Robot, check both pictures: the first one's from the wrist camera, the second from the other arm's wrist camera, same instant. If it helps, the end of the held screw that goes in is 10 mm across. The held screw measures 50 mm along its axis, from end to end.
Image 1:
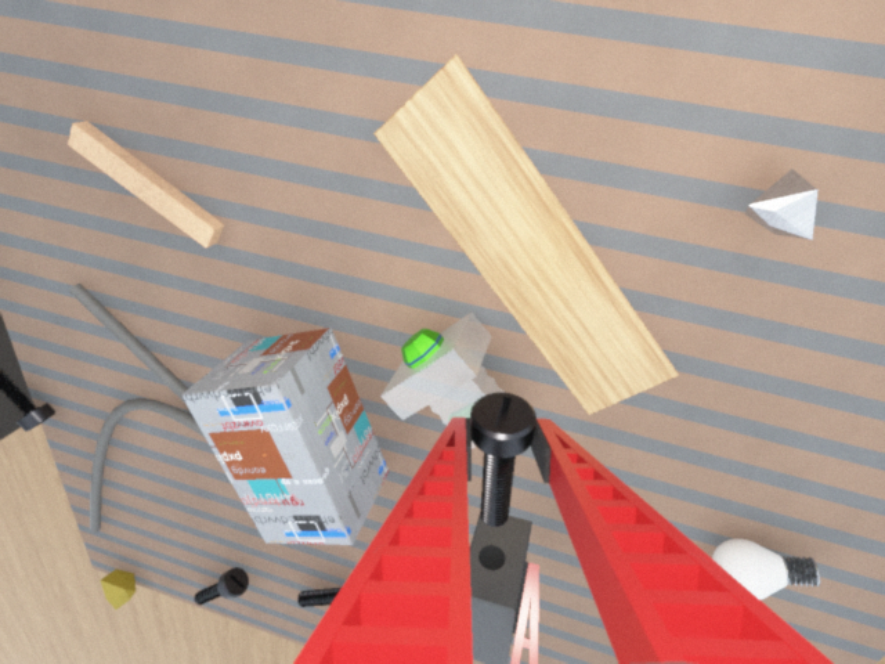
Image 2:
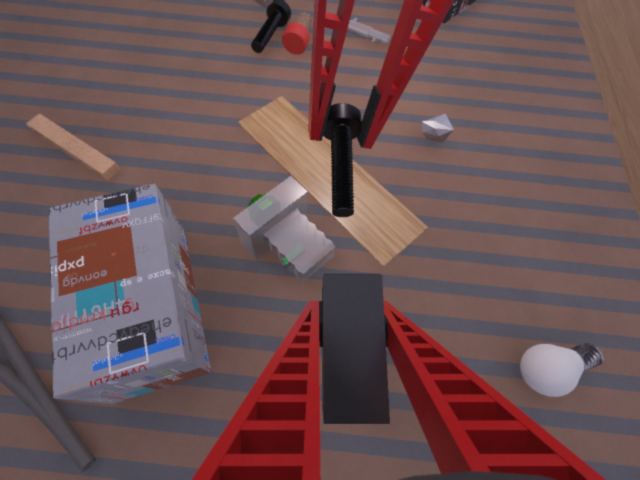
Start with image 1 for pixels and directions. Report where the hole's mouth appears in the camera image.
(492, 557)
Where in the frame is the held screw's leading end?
(494, 515)
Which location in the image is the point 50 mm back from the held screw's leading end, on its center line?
(503, 412)
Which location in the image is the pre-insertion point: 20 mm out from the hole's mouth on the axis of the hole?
(494, 527)
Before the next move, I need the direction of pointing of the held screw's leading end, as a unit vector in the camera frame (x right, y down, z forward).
[0.01, 0.80, 0.61]
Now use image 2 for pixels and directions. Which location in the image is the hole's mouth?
(344, 282)
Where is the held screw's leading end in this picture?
(343, 213)
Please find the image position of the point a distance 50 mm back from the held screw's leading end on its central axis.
(340, 115)
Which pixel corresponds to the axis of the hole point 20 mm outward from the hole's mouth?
(343, 236)
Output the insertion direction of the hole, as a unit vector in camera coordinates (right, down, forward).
[0.00, 0.95, -0.30]
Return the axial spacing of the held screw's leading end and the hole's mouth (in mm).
29.9 mm
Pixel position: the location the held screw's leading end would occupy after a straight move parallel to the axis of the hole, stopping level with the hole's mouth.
(344, 281)
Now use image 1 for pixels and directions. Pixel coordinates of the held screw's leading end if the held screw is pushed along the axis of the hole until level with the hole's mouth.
(490, 561)
